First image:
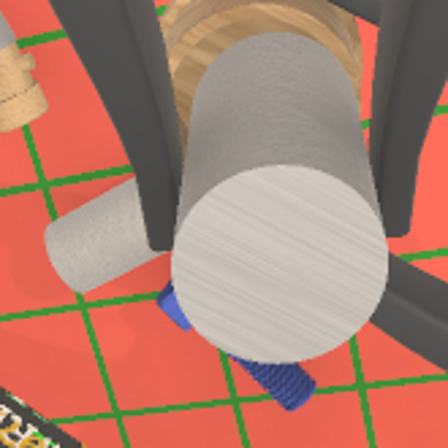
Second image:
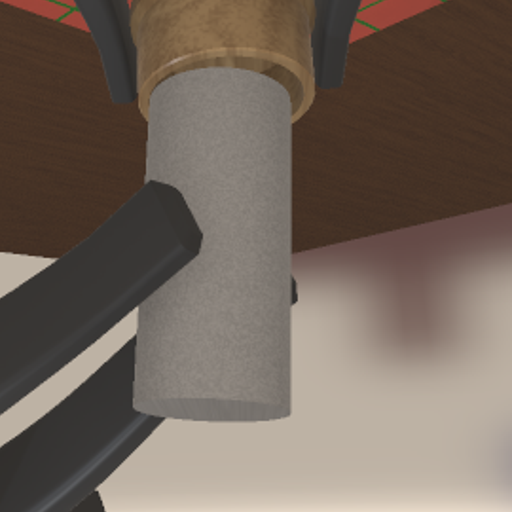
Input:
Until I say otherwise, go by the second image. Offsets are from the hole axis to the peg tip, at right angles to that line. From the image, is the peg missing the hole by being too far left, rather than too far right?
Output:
Yes
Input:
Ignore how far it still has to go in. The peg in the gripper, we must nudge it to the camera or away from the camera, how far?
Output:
Away from the camera, 2.5 mm.
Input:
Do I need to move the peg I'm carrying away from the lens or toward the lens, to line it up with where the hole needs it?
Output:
I need to move it away from the lens.
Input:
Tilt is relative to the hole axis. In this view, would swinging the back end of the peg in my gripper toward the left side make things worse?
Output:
Yes
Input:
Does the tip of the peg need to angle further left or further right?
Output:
Further left
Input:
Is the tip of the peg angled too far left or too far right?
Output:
Too far right
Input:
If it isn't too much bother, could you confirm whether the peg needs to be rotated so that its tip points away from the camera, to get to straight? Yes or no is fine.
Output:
Yes
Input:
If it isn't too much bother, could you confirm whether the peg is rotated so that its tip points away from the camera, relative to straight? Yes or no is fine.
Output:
No
